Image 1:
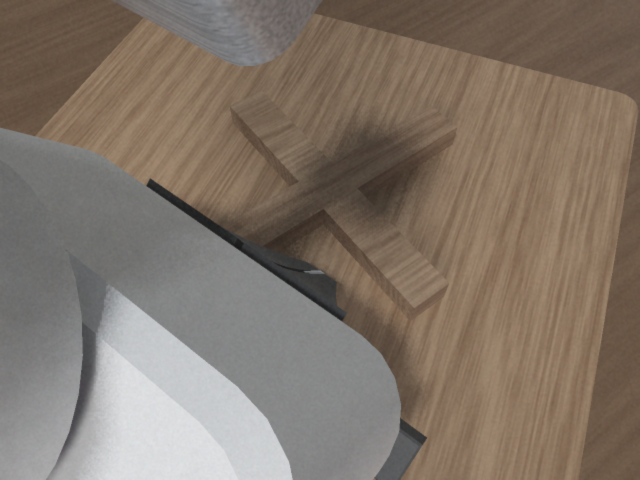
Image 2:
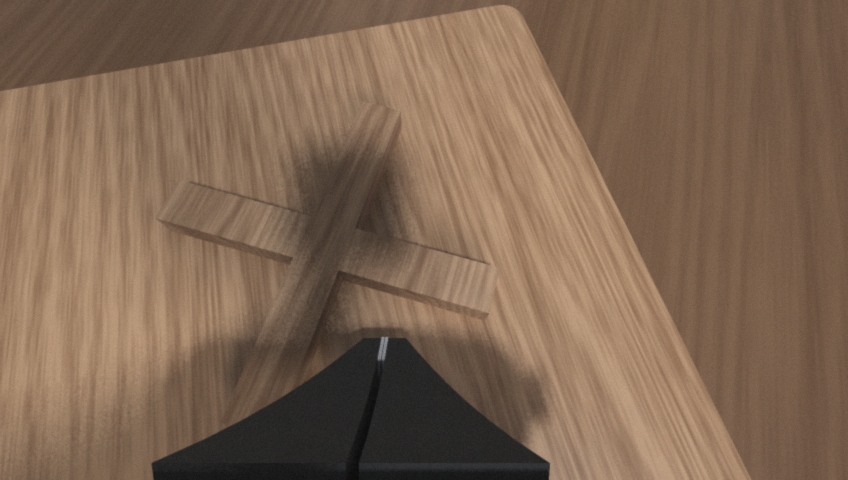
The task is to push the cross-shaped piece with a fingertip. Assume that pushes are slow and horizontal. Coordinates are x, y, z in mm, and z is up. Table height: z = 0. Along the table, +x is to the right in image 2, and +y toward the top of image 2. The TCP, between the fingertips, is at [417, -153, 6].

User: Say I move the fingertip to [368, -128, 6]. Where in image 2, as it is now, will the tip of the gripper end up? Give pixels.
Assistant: [241, 283]

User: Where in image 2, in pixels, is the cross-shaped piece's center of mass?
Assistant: [327, 248]

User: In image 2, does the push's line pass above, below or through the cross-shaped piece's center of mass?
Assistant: Below it

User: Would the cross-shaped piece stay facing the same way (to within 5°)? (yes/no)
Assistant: no
